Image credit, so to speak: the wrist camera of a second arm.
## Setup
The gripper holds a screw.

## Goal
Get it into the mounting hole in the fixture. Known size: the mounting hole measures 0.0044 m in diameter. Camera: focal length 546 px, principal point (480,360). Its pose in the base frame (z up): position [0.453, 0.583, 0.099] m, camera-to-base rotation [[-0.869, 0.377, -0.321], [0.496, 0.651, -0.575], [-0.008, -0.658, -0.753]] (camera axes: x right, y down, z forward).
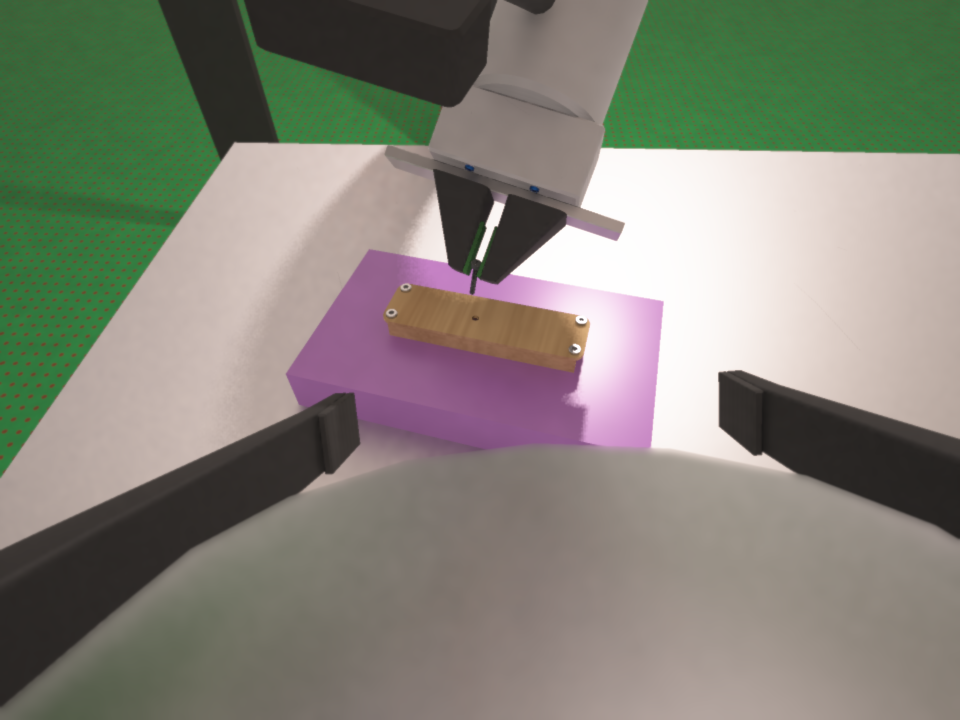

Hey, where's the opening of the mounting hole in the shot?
(475,318)
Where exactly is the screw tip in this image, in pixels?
(472,293)
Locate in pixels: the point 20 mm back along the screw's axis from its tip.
(476,266)
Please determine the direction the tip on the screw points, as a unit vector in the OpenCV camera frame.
[-0.12, 0.60, 0.79]
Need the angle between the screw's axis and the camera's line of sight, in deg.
45°
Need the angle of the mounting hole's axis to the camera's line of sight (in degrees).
46°
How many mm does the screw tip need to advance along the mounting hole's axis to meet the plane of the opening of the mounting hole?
21.2 mm
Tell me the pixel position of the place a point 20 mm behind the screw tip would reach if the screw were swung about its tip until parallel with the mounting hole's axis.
(471,264)
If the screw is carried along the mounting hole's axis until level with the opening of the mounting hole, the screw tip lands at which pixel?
(472,320)
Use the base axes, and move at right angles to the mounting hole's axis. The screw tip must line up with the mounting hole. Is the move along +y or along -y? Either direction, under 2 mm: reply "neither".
neither
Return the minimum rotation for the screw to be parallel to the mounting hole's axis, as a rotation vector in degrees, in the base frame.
[7, 4, 0]
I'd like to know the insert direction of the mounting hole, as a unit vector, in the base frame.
[0.00, 0.00, -1.00]
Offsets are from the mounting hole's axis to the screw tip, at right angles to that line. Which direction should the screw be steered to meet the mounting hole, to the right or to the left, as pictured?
It should be steered to the right.
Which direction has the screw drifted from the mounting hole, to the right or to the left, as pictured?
It has drifted to the left.
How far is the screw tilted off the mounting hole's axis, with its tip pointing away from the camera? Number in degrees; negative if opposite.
+4
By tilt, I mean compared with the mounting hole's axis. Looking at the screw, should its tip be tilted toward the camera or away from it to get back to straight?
toward
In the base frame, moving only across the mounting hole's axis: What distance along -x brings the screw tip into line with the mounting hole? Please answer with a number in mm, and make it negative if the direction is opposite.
+2.3
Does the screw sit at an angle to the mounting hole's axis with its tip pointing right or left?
Left
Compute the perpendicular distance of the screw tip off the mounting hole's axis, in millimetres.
2.5 mm
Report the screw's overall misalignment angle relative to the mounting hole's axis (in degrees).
8°
